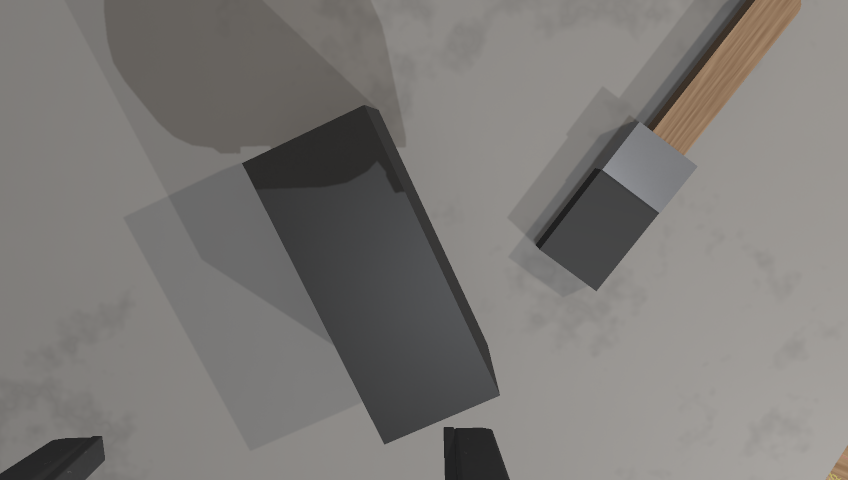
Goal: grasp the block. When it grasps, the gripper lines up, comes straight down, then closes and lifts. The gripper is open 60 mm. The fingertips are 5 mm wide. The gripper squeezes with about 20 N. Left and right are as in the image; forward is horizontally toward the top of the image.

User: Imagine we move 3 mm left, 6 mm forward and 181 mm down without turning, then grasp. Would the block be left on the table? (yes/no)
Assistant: yes

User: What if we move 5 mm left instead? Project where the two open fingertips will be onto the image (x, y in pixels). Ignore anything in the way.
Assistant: (75, 446) and (413, 438)

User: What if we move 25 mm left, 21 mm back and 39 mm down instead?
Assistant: (90, 446) and (335, 440)
